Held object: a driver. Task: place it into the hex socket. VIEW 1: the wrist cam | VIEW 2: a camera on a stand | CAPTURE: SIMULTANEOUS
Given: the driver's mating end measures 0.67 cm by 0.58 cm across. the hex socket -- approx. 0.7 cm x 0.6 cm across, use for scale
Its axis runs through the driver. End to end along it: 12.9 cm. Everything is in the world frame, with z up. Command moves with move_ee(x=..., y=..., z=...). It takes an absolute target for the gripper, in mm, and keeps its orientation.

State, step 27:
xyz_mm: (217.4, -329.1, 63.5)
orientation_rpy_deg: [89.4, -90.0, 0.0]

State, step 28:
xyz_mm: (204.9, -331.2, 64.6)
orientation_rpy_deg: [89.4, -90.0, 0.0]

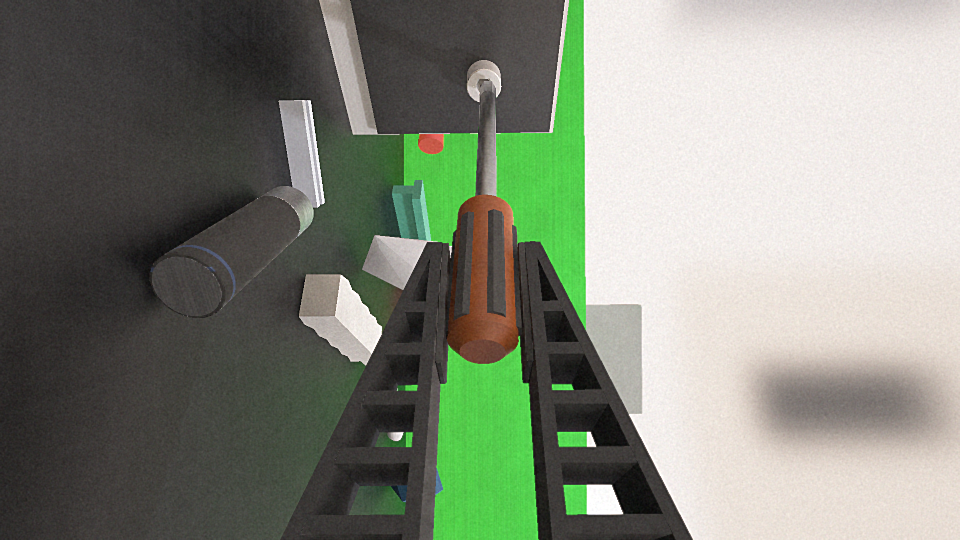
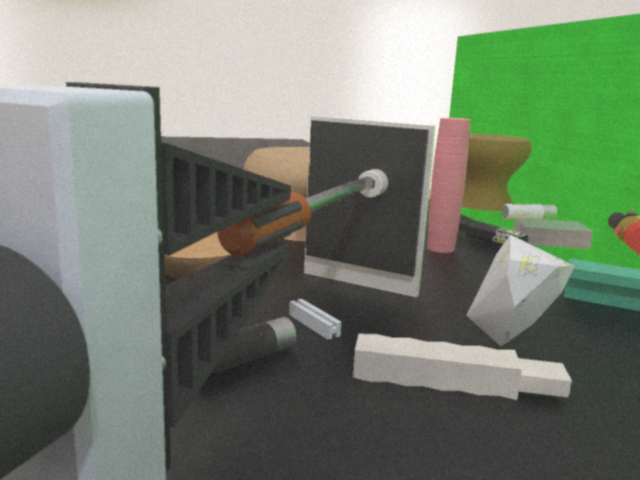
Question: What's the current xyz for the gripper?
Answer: (204.9, -331.2, 64.6)

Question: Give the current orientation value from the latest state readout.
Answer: [89.4, -90.0, 0.0]

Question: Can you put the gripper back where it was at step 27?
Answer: move_ee(x=217.4, y=-329.1, z=63.5)

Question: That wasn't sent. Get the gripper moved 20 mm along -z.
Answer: move_ee(x=204.9, y=-331.2, z=44.6)
